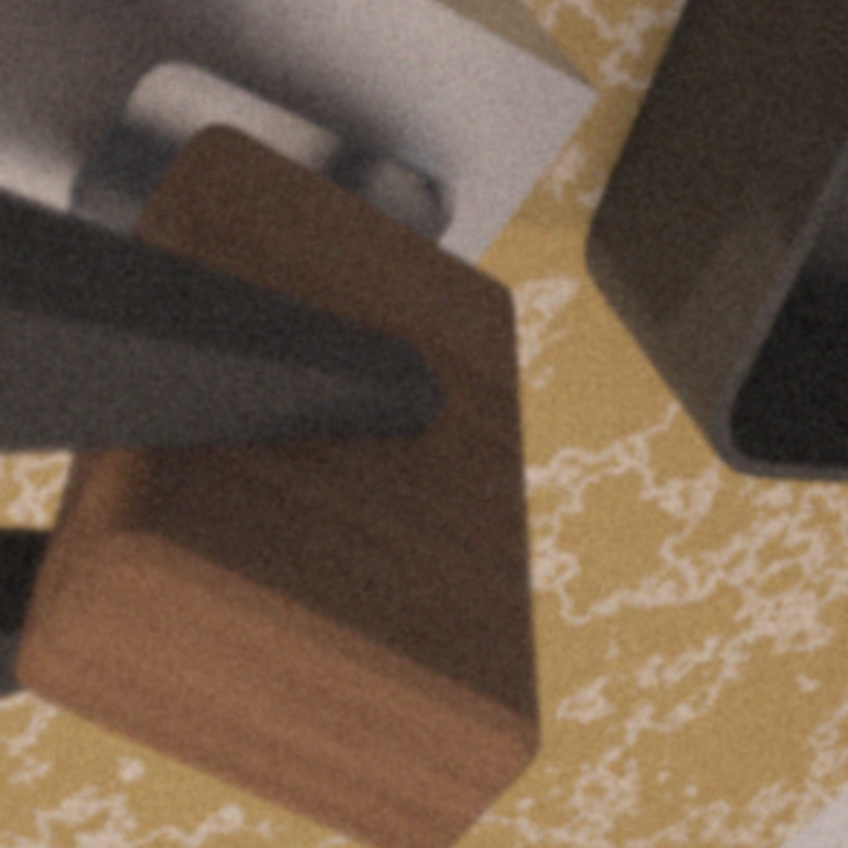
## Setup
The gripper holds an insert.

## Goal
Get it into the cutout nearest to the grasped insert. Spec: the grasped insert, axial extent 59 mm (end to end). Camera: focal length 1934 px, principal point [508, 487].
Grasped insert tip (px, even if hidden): [326, 266]
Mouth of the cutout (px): [270, 205]
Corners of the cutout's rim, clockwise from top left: [163, 56], [459, 199], [363, 333], [64, 212]
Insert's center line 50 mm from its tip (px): [291, 632]
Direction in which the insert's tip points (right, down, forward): [-0.03, -0.60, 0.80]
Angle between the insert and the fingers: 53.2°
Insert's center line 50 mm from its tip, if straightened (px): [539, 648]
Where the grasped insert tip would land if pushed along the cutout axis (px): [300, 220]
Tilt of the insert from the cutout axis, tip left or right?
Right
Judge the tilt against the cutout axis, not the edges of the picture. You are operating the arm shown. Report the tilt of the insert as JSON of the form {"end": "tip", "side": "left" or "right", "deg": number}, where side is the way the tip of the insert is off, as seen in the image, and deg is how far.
{"end": "tip", "side": "right", "deg": 16.8}
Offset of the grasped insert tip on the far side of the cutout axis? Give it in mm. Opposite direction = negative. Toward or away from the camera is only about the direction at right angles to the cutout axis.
+3.1
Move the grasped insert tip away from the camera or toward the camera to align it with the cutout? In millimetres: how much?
Toward, 3.1 mm
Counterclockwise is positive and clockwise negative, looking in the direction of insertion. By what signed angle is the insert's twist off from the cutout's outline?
+2.5°
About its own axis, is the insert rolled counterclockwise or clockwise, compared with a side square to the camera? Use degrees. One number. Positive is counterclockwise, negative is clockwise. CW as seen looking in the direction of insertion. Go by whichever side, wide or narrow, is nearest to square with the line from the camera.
-26.9
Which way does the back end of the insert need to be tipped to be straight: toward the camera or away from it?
The back end needs to be tipped away from the camera.
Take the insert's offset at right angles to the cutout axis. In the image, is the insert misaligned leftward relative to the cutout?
No
